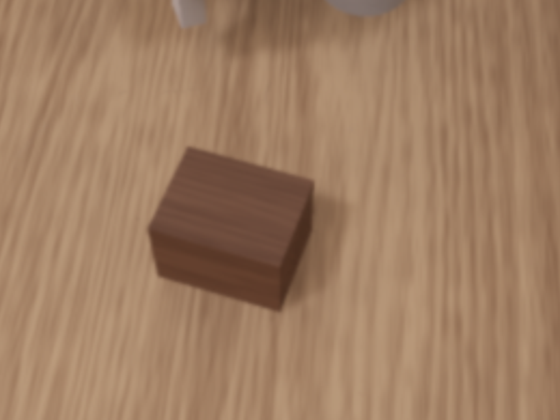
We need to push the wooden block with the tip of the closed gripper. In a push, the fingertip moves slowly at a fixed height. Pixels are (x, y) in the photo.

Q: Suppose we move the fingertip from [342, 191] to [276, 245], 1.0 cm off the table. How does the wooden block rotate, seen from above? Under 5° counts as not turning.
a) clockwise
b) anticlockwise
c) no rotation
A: a
